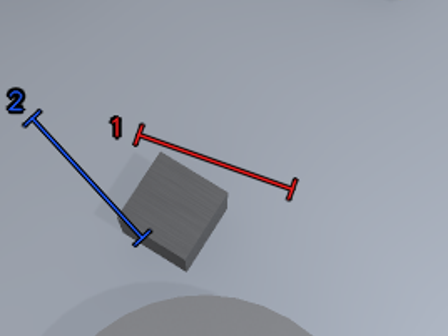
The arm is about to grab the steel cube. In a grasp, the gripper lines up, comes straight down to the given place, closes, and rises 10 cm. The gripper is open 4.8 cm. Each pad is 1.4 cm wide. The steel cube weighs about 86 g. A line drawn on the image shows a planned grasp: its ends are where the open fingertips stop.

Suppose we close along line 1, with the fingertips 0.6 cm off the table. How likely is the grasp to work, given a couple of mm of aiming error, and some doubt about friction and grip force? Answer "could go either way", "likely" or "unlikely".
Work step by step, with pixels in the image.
Open fingertips: [138, 134] and [292, 189]
Way in: clear.
The fingers overlap it by 1.6 cm from their tips.
They meet a corner or a slope.
That's too steep for friction to hold.
Answer: unlikely
